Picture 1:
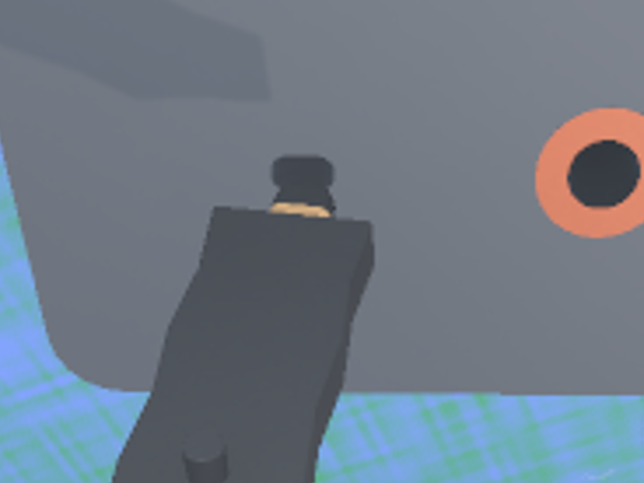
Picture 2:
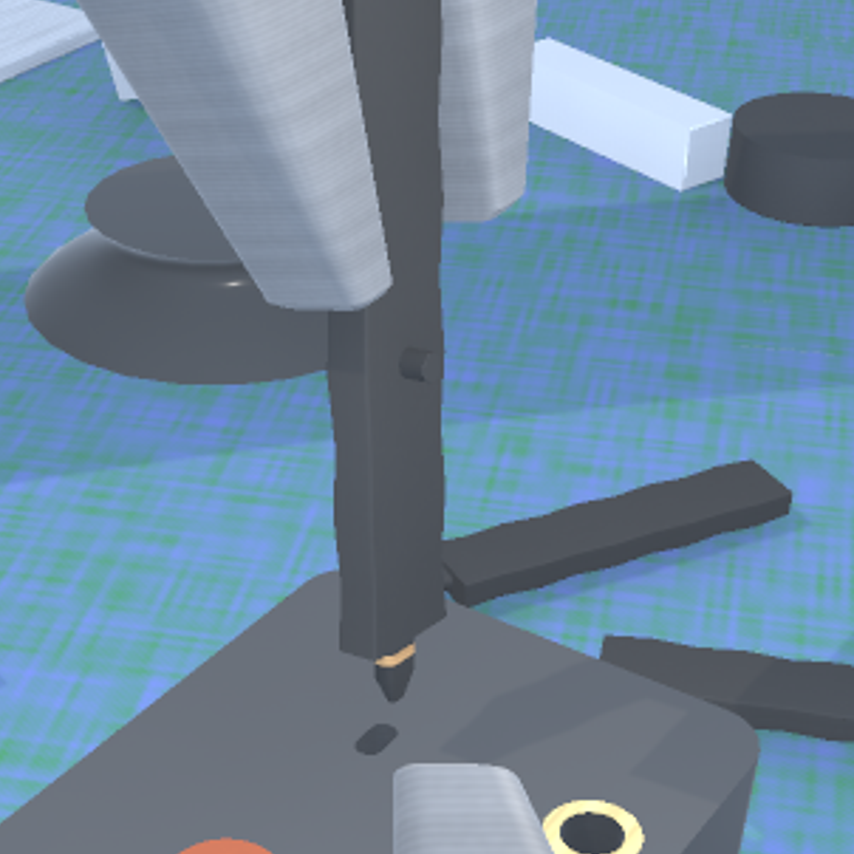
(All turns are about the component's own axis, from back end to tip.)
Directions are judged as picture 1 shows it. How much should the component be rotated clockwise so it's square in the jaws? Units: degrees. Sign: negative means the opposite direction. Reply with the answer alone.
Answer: 1
